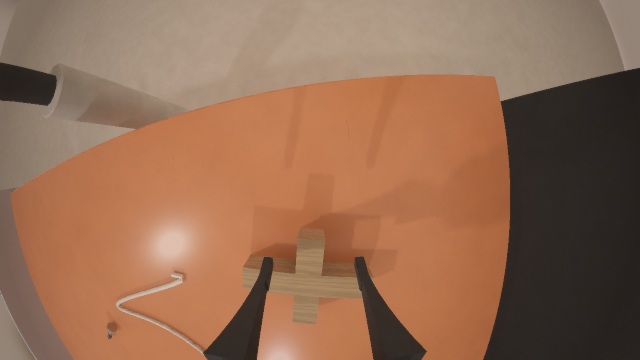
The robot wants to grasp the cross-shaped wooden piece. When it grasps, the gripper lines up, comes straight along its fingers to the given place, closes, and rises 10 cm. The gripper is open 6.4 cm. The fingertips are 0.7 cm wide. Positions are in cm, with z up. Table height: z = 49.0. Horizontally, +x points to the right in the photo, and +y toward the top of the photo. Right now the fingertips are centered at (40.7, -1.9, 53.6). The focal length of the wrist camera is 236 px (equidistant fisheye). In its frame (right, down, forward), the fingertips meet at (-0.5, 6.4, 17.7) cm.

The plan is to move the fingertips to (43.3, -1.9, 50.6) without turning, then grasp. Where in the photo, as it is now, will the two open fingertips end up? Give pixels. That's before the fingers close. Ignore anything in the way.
(307, 248) and (376, 246)

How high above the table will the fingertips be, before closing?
1.6 cm

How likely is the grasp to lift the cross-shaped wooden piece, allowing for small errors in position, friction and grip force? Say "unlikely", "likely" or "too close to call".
unlikely
